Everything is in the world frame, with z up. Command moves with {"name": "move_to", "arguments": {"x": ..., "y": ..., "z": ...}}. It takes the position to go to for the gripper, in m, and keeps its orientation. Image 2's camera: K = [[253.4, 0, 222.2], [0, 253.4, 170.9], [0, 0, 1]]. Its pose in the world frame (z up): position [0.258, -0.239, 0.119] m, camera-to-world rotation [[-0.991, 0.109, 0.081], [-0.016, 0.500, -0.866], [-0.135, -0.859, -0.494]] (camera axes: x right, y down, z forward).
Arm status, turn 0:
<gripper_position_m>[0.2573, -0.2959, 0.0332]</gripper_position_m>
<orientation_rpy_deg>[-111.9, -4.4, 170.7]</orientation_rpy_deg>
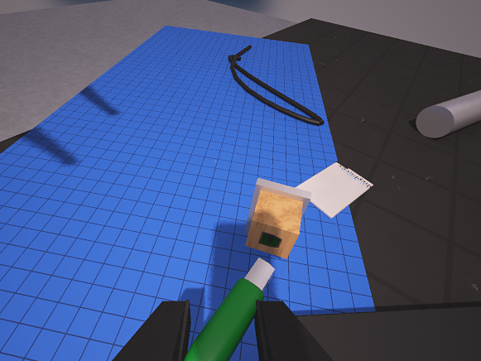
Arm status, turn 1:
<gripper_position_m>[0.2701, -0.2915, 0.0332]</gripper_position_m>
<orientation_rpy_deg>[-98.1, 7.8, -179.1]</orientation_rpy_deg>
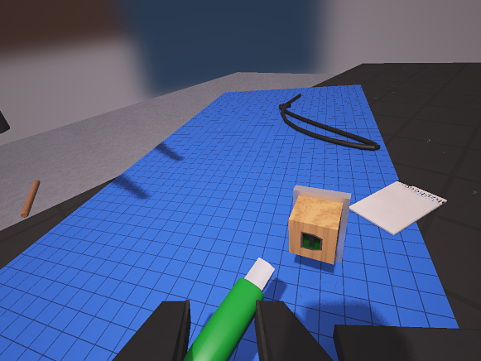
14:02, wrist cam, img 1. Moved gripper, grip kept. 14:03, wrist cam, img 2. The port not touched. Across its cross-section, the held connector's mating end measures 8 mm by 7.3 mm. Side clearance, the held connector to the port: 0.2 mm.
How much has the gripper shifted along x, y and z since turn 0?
[0.0128, 0.0044, 0.0000]
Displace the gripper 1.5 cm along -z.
{"name": "move_to", "arguments": {"x": 0.2701, "y": -0.2915, "z": 0.0182}}
